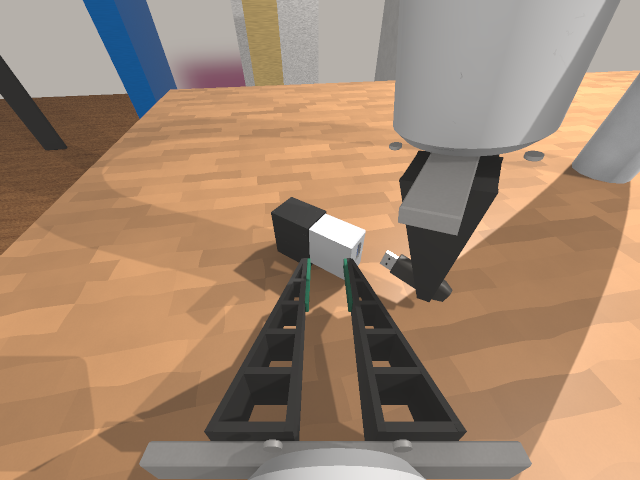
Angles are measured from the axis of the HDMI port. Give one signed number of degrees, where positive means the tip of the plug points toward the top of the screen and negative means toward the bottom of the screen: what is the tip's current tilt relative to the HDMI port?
8
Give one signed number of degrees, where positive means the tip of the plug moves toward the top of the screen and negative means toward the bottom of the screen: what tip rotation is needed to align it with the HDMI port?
-8
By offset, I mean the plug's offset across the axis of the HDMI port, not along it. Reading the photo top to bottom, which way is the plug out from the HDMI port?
Toward the top
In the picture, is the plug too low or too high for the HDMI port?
It's too high in the picture.
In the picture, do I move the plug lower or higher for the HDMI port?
Move it lower in the picture.
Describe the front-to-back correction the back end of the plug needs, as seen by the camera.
Leaning toward the camera
